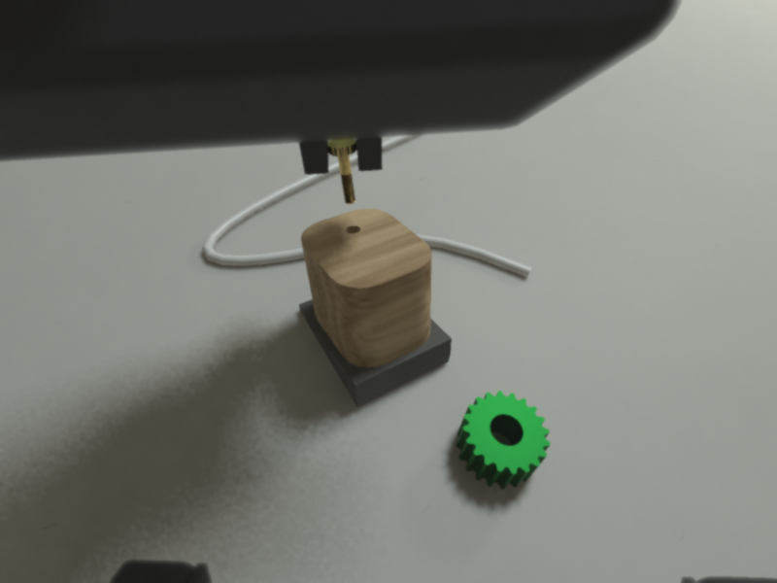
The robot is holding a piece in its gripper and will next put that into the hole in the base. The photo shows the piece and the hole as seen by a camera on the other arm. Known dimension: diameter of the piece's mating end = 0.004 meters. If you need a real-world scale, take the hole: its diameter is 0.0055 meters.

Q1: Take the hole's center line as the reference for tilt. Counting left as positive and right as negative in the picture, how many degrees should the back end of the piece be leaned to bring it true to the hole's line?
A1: -2°
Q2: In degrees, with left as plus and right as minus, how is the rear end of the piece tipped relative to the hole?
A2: +2°
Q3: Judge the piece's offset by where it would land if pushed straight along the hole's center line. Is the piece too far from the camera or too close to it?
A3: Too far from the camera, by 3.5 mm.
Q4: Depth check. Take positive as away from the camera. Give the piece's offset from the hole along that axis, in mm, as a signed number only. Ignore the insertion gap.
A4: +3.5
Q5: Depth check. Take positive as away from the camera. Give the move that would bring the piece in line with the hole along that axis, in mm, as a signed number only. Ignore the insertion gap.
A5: -3.5
